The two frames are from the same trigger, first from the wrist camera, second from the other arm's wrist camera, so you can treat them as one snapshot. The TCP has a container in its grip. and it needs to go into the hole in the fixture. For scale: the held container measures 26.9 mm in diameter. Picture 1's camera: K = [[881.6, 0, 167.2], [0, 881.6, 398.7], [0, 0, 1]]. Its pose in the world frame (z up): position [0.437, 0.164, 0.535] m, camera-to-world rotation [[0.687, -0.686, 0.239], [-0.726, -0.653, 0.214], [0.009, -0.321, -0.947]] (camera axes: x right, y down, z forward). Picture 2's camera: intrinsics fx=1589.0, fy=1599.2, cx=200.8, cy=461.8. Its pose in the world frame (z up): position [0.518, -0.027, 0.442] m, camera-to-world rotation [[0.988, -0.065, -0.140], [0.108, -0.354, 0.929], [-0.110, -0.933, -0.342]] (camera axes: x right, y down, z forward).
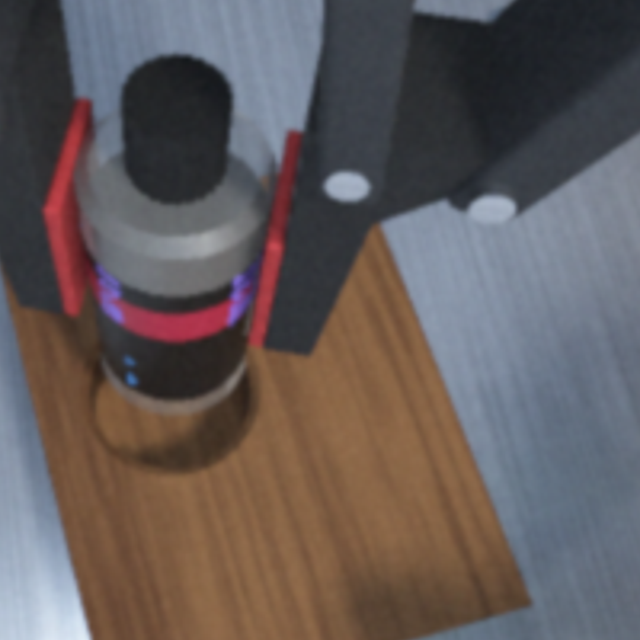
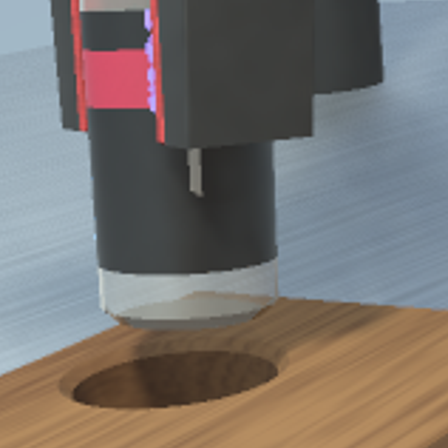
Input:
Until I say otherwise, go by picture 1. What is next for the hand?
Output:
Swing the container's tail end 5 degrees to the near side, pivoting on its bottom. Shift the container 4.0 mm to the near side. Then push it straight in.
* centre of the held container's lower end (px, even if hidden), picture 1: (173, 353)
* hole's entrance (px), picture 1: (170, 387)
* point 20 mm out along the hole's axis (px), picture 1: (172, 349)
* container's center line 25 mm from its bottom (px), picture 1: (174, 284)
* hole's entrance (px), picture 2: (173, 370)
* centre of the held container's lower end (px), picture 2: (190, 313)
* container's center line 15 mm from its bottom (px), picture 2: (185, 213)
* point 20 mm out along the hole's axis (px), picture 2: (157, 240)
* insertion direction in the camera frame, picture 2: [0.11, 0.93, 0.34]
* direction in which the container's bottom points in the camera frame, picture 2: [0.05, 0.96, 0.29]
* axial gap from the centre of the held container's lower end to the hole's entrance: 8.0 mm
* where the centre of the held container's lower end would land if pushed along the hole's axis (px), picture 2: (196, 364)
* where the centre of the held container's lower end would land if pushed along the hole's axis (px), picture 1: (172, 368)
